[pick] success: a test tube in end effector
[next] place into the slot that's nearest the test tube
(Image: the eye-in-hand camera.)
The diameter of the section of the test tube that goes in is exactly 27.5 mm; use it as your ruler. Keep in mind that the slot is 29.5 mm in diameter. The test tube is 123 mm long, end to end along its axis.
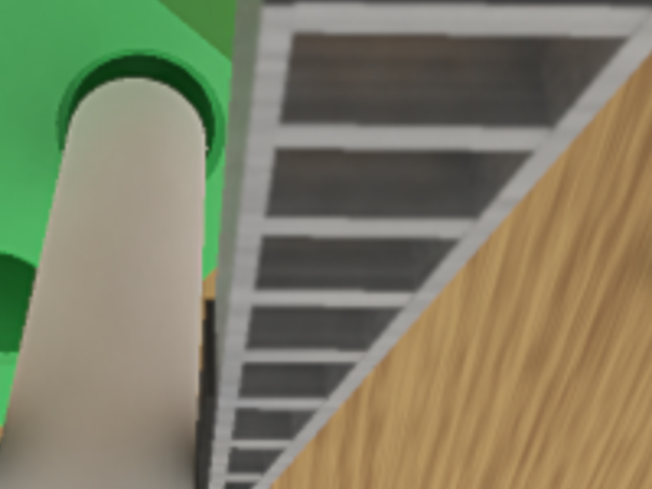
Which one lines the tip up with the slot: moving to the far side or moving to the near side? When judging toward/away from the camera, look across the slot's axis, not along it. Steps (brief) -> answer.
Tip at x=137, y=144, slot at x=140, y=134
Gap along the axis ≈ 0.7 mm
Pushed straight in, it lands at x=137, y=143
Its miss has a component of 9.3 px to the far side
Scale that way ≈ 4.73 px/mm
Offset = 9.3 / 4.73 = 2.0 mm
Answer: Near side
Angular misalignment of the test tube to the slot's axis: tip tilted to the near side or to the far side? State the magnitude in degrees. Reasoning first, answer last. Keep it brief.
If it were straight, the test tube would be seen about 29° from end-on
It's seen about 28° from end-on
Its tail end leans 29 - 28 = 1° to the near side, so its tip points to the far side
Answer: 1° to the far side
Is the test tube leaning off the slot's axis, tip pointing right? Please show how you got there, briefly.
Tip at x=137, y=144
50 mm back along its center line: x=118, y=296
If it were straight, that would be at x=128, y=302
The difference has a component of 10.9 px left
At about 6.04 px/mm, that's 10.9 / 6.04 = 1.8 mm
Its tail end leans asin(1.8 / 50) = 2° that way, so its tip points right
Answer: Yes
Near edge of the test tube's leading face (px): x=140, y=83
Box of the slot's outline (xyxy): [66, 59, 215, 200]
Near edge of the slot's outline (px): x=144, y=59
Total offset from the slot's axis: 2.1 mm
